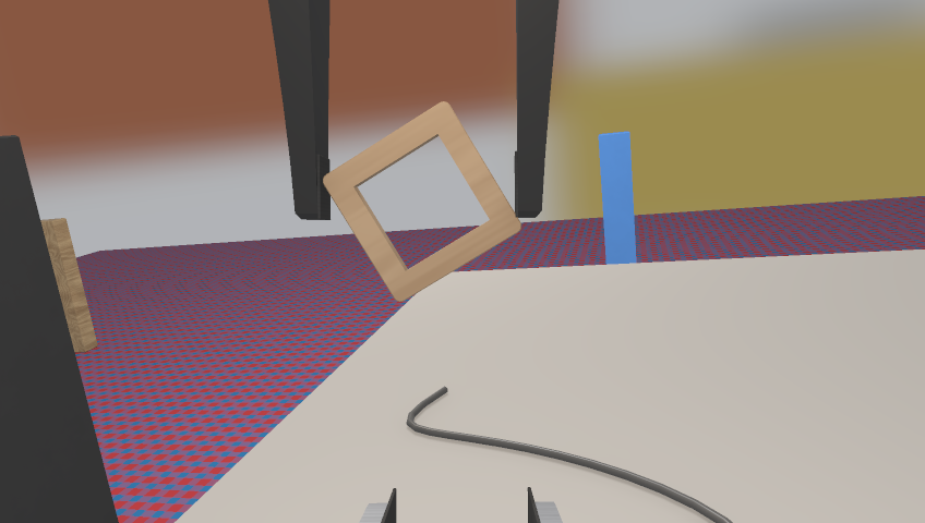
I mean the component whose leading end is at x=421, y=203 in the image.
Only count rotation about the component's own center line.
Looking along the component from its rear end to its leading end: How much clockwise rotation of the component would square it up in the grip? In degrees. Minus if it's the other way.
-31

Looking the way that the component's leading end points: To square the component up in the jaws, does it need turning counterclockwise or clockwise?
Counterclockwise

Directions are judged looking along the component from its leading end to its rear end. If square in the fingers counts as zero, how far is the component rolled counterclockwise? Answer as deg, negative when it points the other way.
31
